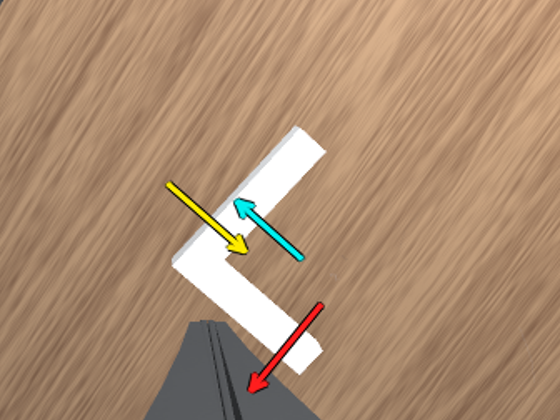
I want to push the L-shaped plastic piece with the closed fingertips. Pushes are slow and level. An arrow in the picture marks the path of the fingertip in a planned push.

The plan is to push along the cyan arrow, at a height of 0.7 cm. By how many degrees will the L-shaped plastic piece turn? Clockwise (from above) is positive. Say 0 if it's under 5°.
-14
